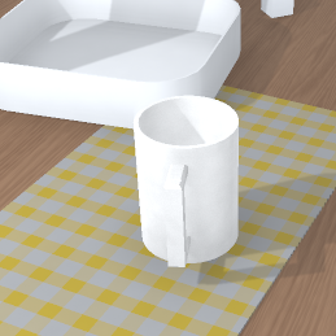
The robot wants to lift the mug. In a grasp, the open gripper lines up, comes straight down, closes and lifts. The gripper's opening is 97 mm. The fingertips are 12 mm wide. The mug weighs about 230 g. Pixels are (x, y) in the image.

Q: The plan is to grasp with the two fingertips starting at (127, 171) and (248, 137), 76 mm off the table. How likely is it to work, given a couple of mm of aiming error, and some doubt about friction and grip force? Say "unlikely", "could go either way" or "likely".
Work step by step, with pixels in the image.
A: Way in: clear.
The fingers overlap it by 25 mm from their tips.
Width at the pads: 73 mm
Once gripped, the pads press on it head-on.
Weight: about 230 g
Center of mass: (187, 190), 3 mm horizontally from the middle of where it's gripped
The pads can hold that.
Answer: likely
